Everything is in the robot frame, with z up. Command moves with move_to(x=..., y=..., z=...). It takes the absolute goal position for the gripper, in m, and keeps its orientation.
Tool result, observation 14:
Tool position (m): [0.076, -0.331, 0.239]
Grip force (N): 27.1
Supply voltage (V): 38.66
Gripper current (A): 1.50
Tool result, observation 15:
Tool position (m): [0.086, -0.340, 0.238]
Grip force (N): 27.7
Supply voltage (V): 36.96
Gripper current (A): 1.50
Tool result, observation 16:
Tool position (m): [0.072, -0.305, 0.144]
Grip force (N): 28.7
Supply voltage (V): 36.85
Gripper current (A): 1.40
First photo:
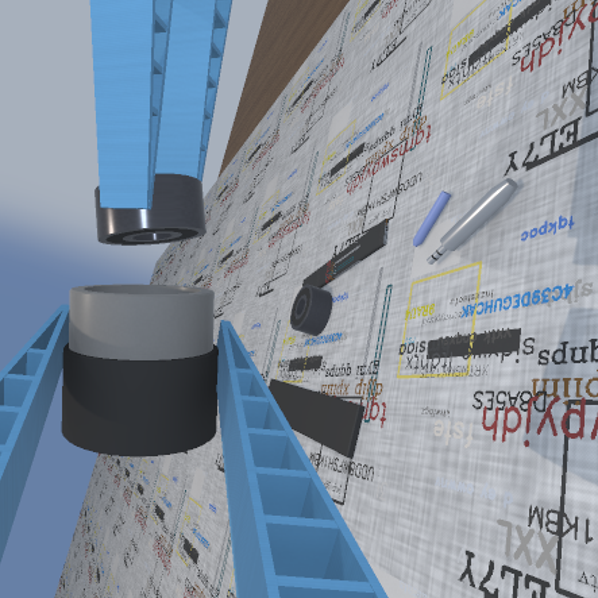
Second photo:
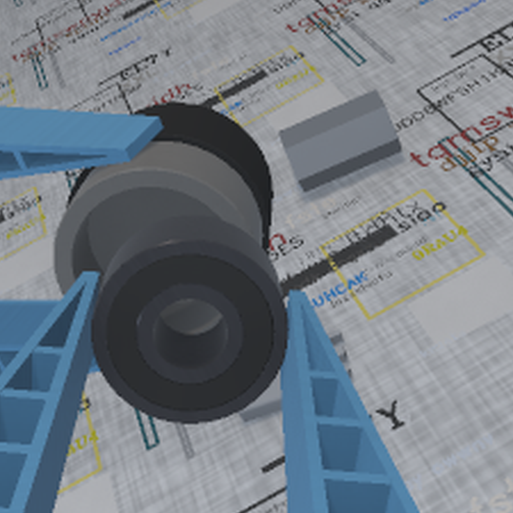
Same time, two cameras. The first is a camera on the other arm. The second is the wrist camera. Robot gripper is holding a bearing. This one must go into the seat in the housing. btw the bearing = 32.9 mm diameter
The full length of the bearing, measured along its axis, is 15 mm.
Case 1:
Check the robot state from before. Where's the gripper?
[0.072, -0.305, 0.144]

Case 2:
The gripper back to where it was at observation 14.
move_to(x=0.076, y=-0.331, z=0.239)
